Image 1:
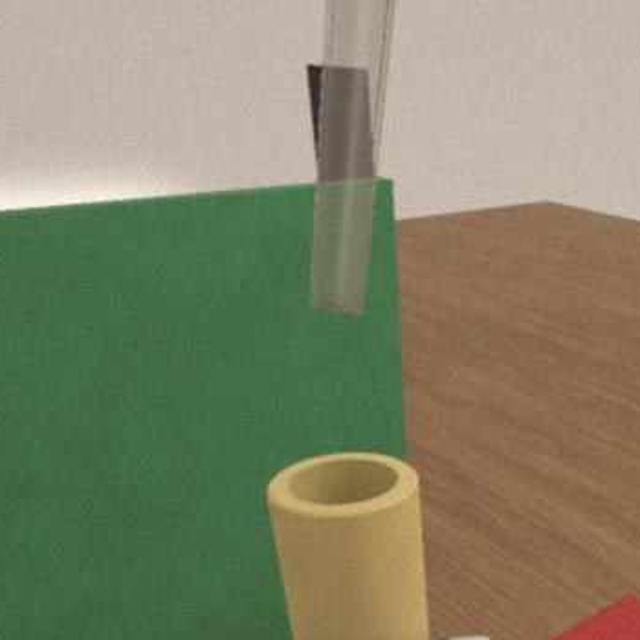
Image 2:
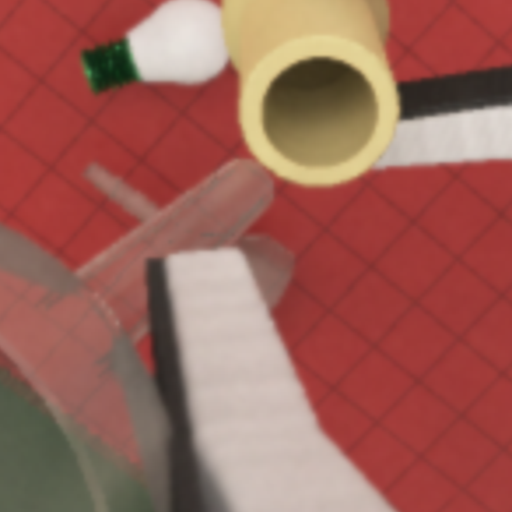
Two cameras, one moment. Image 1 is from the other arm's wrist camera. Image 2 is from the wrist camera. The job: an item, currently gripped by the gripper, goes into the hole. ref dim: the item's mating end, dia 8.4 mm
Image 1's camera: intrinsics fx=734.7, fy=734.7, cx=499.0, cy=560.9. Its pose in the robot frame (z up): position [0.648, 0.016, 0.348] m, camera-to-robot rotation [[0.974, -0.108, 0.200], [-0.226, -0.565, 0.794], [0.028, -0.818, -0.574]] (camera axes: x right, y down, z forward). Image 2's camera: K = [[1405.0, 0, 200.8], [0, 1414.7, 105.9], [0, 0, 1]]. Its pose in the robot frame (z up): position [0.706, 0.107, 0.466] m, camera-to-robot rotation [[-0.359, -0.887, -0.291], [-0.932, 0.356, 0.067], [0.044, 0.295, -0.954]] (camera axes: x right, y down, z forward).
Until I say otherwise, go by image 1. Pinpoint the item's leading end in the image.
[336, 311]

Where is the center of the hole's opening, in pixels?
[343, 480]

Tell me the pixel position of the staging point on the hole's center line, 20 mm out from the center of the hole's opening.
[324, 327]

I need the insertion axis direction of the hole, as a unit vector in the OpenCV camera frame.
[0.00, 0.86, 0.51]

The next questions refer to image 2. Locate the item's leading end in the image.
[245, 187]

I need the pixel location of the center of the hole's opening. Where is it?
[319, 113]

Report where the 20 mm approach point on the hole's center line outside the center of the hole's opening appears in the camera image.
[329, 174]

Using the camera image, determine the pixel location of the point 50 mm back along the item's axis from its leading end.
[39, 364]

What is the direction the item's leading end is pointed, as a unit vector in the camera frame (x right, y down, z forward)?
[0.36, -0.23, 0.91]

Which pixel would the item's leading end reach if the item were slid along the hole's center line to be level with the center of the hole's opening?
[245, 125]

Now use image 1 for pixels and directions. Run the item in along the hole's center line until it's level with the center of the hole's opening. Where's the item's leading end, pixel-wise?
[352, 453]

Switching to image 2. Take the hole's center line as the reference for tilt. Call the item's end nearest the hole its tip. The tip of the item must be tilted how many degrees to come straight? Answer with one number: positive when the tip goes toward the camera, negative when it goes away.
+7°

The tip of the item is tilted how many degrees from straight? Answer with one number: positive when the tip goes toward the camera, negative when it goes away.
-7°

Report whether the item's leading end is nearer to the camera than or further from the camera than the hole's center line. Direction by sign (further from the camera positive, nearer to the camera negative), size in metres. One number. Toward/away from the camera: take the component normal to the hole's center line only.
+0.001

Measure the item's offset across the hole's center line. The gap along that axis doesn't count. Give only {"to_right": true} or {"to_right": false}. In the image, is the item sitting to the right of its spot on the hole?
{"to_right": false}

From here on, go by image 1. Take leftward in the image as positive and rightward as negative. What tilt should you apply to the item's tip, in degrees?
-12°

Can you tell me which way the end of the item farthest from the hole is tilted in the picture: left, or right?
Right
